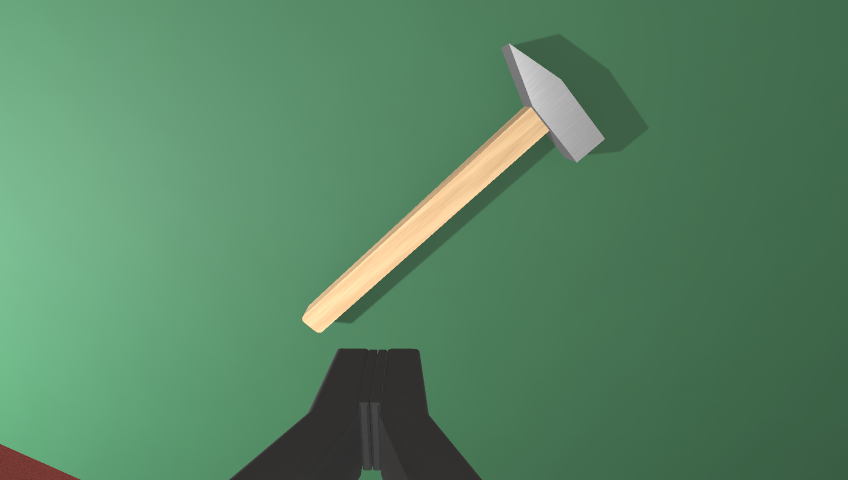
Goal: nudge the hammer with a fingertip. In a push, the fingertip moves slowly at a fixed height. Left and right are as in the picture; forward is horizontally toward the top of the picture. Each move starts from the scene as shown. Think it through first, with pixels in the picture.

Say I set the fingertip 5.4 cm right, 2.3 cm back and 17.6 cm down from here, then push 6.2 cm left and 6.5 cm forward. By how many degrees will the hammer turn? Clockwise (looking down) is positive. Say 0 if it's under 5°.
Center of mass: [530, 129]
Path: [476, 234] to [390, 145]
Looking along the push, its line passes 7.5 cm left of the center of mass.
Pushing on the left turns it clockwise.
Answer: 42

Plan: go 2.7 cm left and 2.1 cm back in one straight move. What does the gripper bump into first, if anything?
Path of the gripper's tip: [379, 379] to [289, 436]
Height above the table: 18.6 cm to 18.6 cm
Nothing is in the way.
Answer: Nothing

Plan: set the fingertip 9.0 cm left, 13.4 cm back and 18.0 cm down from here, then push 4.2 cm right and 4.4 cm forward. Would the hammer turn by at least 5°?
Center of mass: [530, 129]
Path: [302, 354] to [346, 309]
The line of the push goes through the center of mass.
That leaves almost no lever to turn it.
Answer: No
